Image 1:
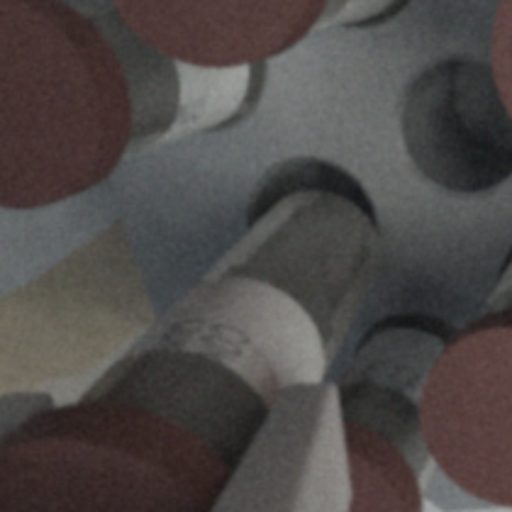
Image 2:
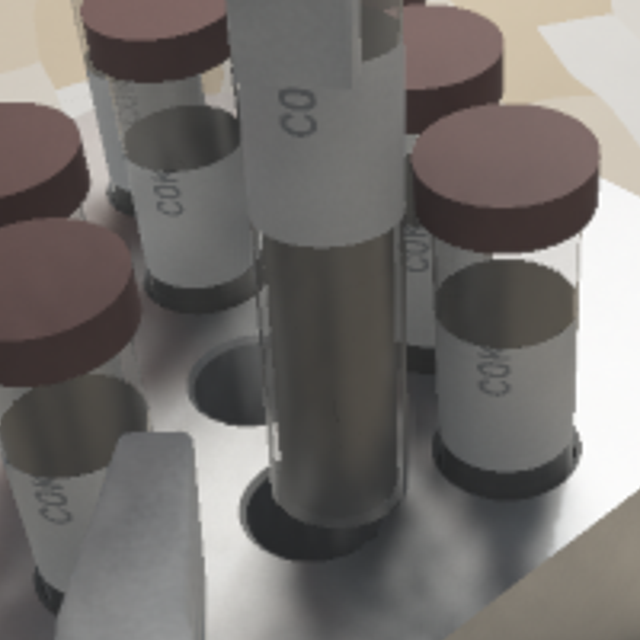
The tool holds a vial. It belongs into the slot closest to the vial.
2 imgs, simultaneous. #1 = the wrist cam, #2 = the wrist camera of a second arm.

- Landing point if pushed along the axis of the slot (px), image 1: (325, 245)
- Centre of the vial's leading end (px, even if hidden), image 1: (321, 249)
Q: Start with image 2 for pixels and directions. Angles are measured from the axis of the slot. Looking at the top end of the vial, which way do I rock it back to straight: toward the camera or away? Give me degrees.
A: Toward the camera, 5.9°
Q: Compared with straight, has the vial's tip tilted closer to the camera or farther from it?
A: Closer to the camera.
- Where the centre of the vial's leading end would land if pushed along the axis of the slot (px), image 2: (341, 498)
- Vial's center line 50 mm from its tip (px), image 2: (325, 183)
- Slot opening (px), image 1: (312, 224)
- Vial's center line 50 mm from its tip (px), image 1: (235, 365)
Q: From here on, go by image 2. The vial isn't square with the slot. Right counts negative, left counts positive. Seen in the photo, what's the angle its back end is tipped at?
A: -3.1°
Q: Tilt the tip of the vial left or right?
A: Right
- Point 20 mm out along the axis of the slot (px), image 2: (301, 404)
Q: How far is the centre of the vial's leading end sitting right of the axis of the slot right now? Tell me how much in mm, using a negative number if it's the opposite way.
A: +4
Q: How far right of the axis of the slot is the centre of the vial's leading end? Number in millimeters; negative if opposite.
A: +4
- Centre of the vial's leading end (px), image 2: (339, 488)
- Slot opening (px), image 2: (314, 504)
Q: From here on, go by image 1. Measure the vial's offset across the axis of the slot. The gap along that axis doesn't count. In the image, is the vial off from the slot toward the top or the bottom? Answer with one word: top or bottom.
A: bottom
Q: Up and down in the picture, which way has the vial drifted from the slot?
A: Down
